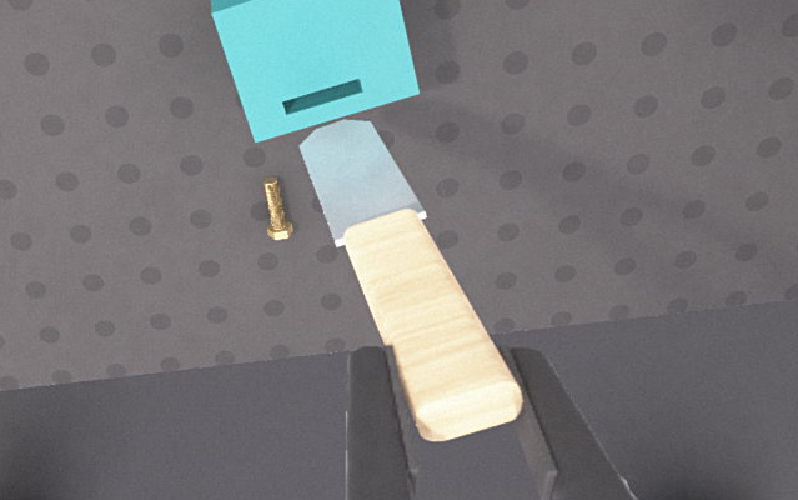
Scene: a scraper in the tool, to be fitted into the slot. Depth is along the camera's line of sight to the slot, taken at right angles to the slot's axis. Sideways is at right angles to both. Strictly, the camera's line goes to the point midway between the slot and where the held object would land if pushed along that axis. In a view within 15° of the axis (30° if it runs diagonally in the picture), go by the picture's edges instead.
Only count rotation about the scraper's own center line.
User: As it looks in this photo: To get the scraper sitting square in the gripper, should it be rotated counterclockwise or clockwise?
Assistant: clockwise
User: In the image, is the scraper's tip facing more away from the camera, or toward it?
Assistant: away
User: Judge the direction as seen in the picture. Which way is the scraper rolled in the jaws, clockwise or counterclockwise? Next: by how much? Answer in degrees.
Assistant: counterclockwise, 17.0°
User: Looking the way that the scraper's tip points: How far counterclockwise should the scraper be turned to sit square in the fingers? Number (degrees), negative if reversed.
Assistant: -17.0
